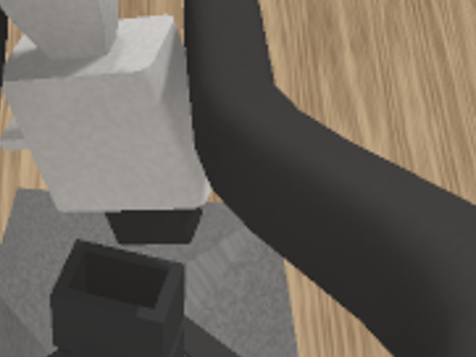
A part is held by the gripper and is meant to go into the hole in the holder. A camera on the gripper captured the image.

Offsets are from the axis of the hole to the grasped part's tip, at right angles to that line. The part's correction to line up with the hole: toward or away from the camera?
Toward
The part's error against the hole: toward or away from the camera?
Away
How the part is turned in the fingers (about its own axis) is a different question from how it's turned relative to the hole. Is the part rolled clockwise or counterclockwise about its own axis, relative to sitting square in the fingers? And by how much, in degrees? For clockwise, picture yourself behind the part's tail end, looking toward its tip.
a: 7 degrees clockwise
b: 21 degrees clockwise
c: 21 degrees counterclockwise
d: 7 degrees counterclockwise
b
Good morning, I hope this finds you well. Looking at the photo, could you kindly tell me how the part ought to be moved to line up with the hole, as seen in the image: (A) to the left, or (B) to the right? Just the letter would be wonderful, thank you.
A
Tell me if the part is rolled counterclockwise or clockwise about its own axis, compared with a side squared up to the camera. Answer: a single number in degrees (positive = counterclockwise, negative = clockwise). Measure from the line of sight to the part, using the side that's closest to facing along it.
-33
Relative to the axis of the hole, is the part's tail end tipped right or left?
Left
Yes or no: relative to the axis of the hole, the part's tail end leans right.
No
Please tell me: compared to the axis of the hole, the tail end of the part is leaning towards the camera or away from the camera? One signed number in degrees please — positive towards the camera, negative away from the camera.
-6
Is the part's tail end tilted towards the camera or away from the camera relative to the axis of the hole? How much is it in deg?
6 degrees away
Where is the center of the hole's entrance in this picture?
(118, 279)
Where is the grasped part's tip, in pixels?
(161, 230)
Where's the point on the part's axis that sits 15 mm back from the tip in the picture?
(111, 113)
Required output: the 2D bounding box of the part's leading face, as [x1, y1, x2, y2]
[121, 216, 201, 245]
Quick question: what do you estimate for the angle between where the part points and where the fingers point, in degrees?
93
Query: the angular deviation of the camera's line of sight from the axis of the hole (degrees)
42
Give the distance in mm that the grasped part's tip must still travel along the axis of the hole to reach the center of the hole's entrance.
4.8 mm
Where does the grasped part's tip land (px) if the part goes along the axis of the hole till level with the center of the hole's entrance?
(161, 263)
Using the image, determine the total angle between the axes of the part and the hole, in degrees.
19
